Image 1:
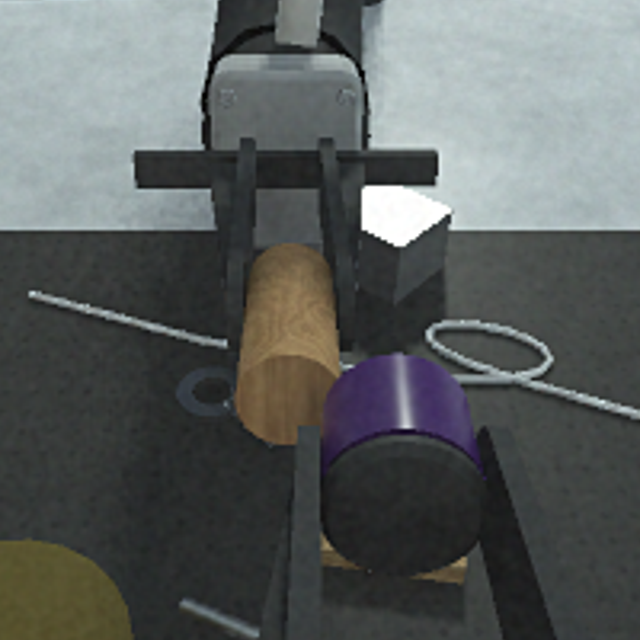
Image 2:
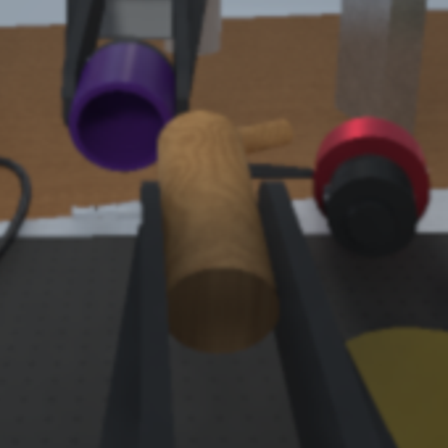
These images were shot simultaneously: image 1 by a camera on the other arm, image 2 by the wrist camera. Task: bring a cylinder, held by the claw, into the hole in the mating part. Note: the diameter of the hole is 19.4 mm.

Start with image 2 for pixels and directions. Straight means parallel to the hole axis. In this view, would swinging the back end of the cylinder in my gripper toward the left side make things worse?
No
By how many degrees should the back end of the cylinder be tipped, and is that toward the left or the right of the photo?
3°, toward the left.
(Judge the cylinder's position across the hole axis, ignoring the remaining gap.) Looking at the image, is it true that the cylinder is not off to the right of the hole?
No
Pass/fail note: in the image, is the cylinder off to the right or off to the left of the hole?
Off to the right
